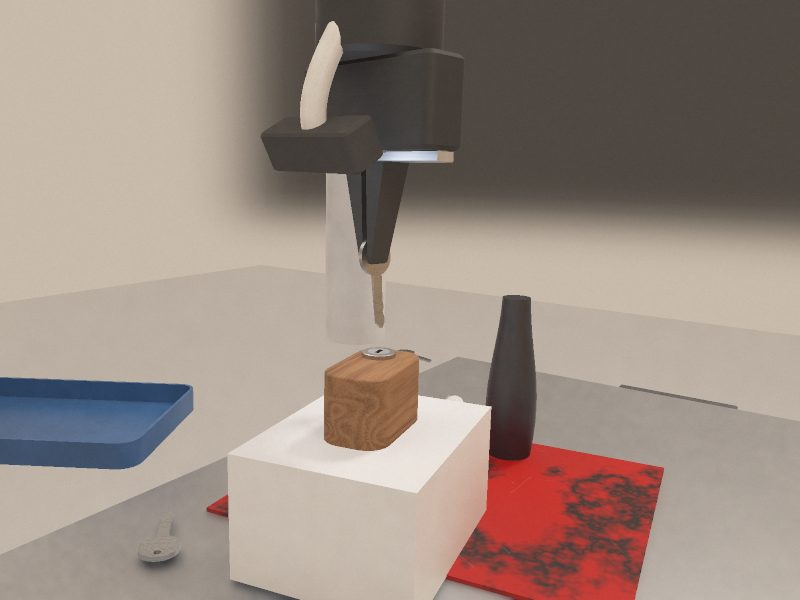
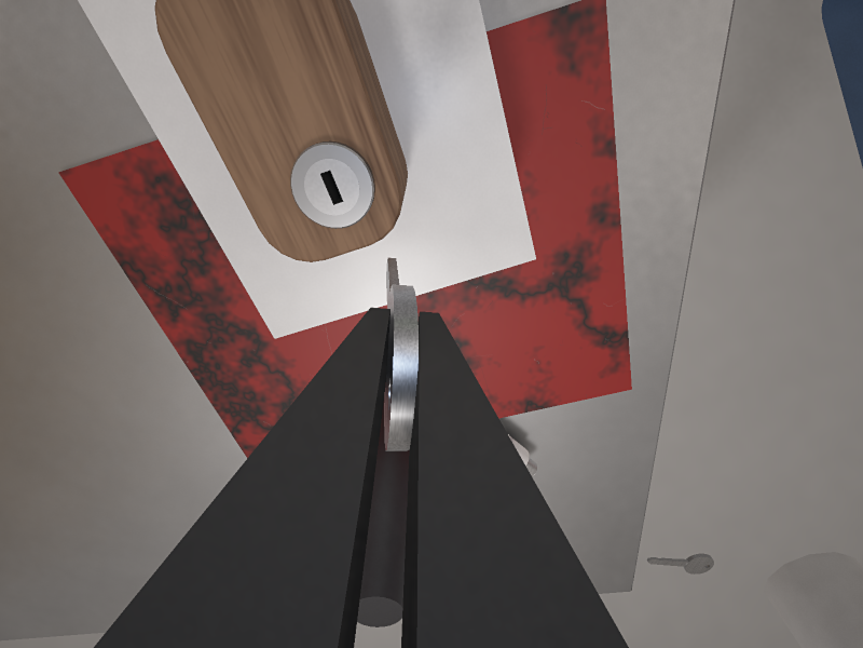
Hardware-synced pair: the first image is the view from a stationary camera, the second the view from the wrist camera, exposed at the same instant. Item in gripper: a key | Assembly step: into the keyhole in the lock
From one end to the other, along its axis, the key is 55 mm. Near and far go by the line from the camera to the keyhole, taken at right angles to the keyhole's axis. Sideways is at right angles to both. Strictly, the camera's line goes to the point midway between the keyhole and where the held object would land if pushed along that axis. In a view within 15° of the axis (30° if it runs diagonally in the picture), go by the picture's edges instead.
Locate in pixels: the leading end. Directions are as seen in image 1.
[380, 327]
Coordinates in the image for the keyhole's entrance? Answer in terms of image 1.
[378, 351]
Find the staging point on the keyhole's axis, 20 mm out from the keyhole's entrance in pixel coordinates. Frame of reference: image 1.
[379, 317]
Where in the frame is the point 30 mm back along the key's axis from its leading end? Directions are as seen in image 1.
[376, 278]
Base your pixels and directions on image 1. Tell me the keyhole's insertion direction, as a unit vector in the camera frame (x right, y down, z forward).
[-0.02, 0.98, 0.18]
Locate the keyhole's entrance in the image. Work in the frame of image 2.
[332, 187]
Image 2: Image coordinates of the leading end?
[390, 268]
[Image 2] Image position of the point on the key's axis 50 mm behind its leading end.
[400, 394]
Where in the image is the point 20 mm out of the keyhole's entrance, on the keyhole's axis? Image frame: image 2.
[311, 207]
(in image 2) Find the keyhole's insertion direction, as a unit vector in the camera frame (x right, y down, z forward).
[-0.01, -0.47, 0.88]
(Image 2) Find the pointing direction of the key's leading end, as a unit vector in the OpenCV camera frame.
[-0.11, -0.44, 0.89]
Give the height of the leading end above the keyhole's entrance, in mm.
9.1 mm
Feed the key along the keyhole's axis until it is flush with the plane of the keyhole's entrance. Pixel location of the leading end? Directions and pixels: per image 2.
[393, 255]
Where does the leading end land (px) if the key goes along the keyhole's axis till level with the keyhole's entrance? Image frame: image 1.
[380, 342]
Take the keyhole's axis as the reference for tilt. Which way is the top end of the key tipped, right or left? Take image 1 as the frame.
It's tipped left.
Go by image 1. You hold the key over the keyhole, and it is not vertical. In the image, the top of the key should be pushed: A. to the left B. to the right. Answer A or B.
B
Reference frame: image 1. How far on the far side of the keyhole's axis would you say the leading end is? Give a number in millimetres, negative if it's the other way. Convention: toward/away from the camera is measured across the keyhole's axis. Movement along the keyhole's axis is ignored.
21.4
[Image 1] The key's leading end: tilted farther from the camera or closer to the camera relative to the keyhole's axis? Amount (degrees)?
Closer, 3°
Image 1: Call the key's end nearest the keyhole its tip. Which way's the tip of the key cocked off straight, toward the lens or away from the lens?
Toward
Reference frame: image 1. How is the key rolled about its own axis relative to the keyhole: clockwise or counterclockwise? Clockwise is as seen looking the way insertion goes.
Clockwise
